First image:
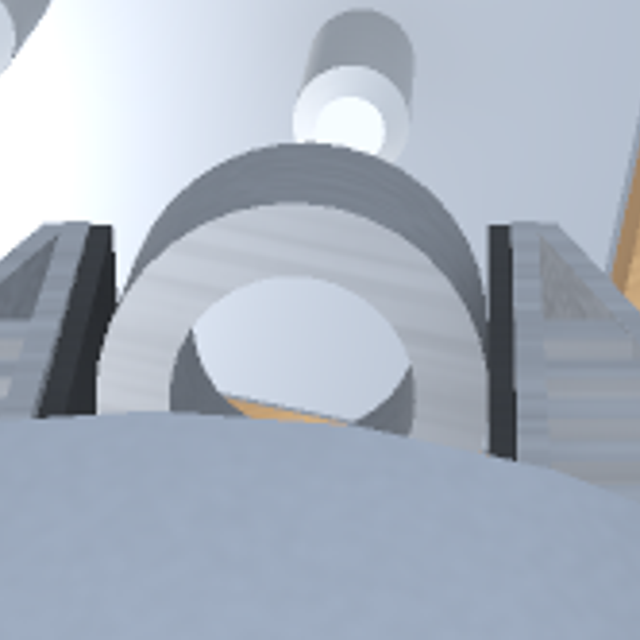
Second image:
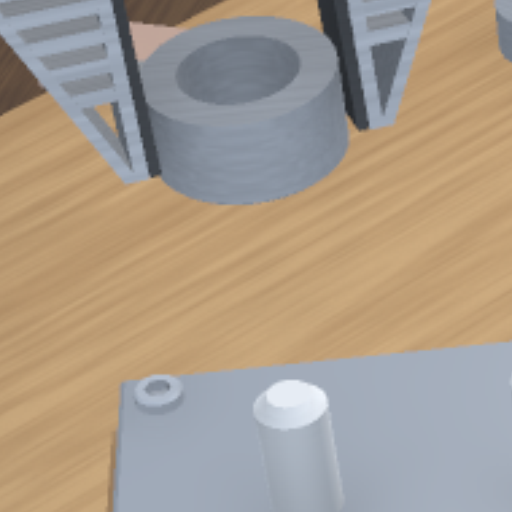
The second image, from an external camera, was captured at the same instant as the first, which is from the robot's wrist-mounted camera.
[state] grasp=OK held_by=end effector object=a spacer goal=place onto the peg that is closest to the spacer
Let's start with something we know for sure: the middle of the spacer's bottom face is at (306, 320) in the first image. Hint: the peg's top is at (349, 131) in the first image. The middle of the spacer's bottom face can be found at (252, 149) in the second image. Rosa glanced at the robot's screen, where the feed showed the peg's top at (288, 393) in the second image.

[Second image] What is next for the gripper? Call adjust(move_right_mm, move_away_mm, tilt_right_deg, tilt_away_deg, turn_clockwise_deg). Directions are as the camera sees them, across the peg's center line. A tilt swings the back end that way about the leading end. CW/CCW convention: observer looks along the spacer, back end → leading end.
adjust(-0.7, 0.1, 0, 0, 0)
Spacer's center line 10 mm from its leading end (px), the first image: (292, 395)
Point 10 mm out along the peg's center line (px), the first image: (342, 177)
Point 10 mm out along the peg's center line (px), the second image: (276, 326)
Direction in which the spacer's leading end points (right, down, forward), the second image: [0.07, 0.72, 0.69]
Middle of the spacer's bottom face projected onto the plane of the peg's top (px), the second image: (294, 393)
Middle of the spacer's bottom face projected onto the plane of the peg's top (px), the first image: (340, 128)
